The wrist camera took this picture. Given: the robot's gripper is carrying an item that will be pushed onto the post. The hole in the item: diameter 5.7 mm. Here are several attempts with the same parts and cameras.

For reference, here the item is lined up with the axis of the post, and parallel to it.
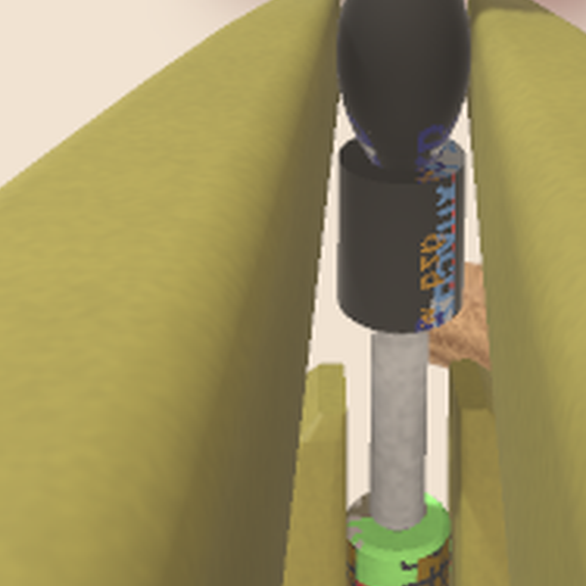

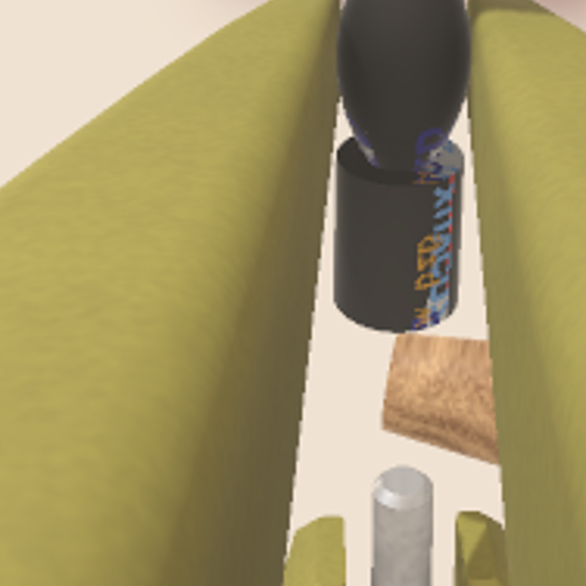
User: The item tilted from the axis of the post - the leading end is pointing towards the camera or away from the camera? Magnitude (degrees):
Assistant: 1 deg away

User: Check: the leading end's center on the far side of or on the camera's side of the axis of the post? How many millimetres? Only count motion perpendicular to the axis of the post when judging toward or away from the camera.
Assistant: 10.1 mm to the far side
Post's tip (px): (403, 480)
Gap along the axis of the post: 11.1 mm

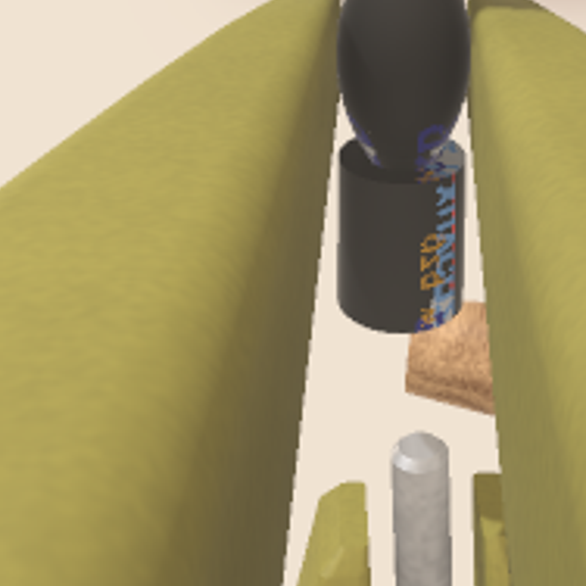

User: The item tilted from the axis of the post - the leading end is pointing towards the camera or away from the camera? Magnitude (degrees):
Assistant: 2 deg towards

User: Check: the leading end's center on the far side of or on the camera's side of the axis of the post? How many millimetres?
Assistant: 4.5 mm to the far side
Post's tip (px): (419, 445)
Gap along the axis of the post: 11.7 mm

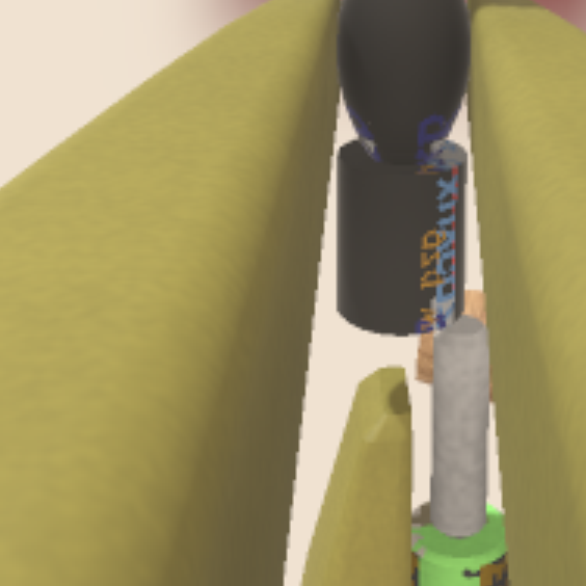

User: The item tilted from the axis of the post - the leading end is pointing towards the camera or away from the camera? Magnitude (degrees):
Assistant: 3 deg towards

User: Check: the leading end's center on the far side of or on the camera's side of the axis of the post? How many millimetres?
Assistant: 2.5 mm to the camera's side
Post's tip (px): (462, 324)
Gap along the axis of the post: 2.8 mm

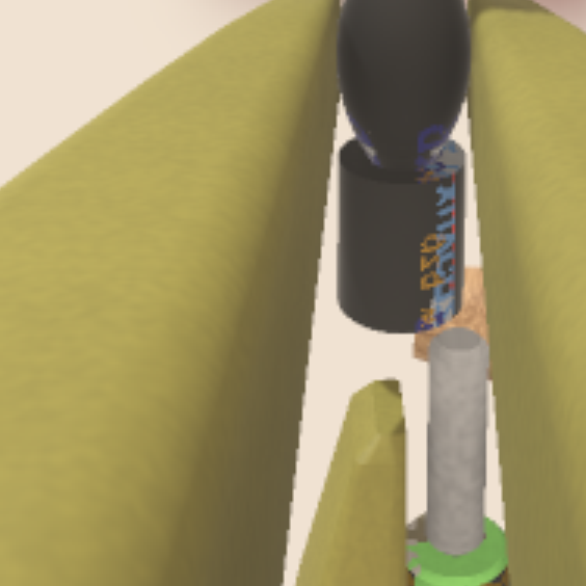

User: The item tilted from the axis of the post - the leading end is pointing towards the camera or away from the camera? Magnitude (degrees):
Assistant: 0 deg

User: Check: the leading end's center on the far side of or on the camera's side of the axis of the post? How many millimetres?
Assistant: 5.0 mm to the far side
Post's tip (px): (459, 339)
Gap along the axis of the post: 0.6 mm

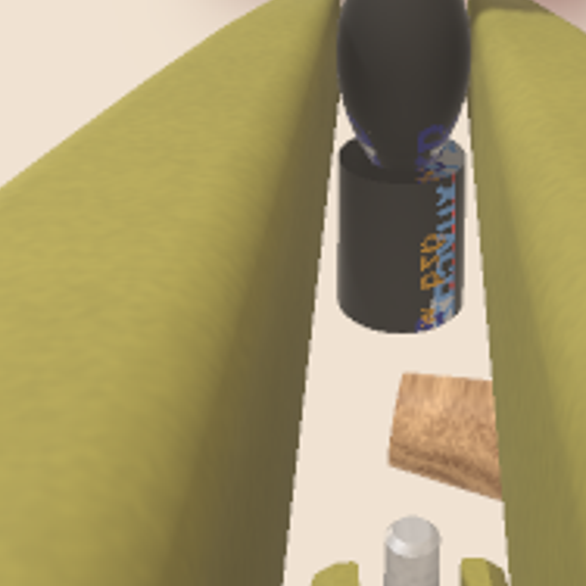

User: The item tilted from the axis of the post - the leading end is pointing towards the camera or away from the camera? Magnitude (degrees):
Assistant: 0 deg

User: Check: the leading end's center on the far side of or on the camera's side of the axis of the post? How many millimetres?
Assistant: 0.4 mm to the far side
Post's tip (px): (412, 530)
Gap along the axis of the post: 23.3 mm

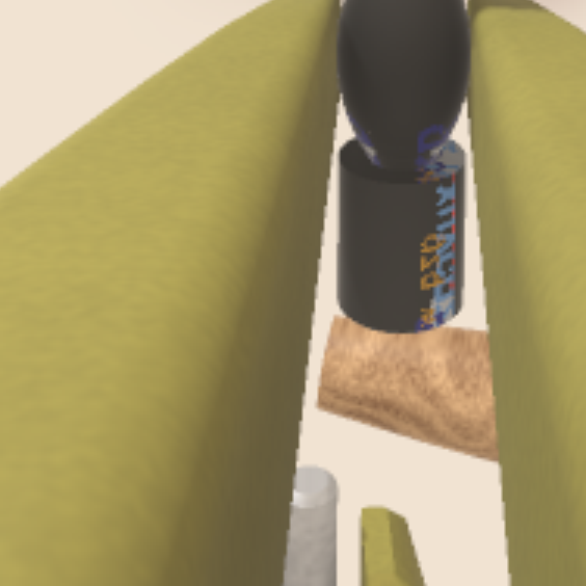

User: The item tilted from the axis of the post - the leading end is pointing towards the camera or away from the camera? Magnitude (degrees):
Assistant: 2 deg towards

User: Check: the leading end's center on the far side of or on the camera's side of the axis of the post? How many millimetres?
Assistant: 4.6 mm to the far side
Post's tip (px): (308, 479)
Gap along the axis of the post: 15.2 mm

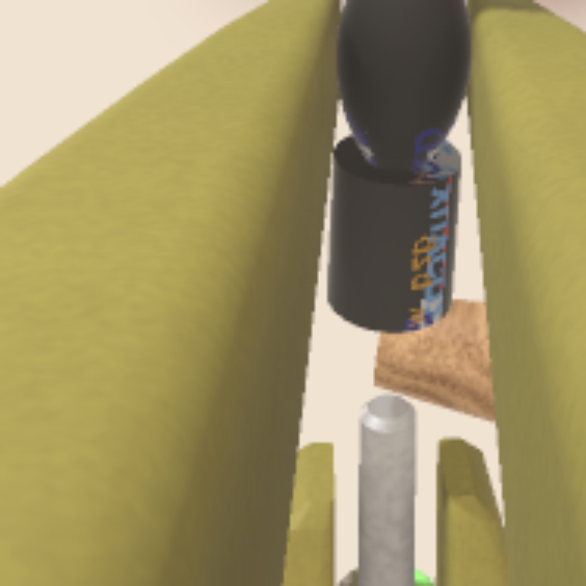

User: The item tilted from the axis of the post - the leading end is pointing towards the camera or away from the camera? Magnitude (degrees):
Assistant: 0 deg

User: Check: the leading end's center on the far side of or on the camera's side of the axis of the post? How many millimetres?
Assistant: 1.5 mm to the far side
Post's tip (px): (388, 406)
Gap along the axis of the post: 10.0 mm
